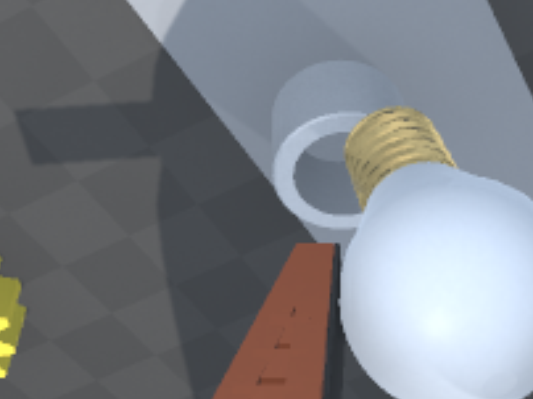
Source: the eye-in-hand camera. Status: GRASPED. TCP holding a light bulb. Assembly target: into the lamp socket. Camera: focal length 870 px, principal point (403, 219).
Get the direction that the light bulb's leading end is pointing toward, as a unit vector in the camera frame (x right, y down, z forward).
[-0.27, -0.62, 0.73]

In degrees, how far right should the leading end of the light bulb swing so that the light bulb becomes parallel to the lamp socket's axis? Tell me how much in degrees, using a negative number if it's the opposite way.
9

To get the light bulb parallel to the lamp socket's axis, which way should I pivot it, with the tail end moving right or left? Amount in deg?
9° left

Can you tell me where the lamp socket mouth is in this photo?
(345, 175)

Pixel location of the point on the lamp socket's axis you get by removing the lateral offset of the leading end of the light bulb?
(347, 184)

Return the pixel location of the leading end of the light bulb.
(389, 145)

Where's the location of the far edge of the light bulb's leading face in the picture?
(394, 181)

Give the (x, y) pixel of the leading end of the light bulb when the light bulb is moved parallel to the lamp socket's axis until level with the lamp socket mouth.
(387, 136)

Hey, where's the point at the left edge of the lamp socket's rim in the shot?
(294, 183)

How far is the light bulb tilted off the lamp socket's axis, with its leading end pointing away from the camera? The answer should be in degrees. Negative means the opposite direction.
-1

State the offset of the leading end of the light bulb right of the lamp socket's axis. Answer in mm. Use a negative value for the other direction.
7

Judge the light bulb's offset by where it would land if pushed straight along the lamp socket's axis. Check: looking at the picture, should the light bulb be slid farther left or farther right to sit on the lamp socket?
Farther left

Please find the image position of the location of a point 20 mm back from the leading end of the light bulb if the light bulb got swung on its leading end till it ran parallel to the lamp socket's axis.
(407, 237)

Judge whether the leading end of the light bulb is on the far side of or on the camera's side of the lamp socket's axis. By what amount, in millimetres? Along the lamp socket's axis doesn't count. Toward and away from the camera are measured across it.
6 mm to the camera's side

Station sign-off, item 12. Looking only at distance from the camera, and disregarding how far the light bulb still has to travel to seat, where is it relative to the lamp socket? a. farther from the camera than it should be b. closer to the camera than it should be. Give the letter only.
b

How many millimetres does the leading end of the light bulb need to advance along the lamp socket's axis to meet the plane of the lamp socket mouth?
2 mm

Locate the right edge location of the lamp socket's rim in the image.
(397, 167)

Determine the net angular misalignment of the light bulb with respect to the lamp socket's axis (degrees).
9
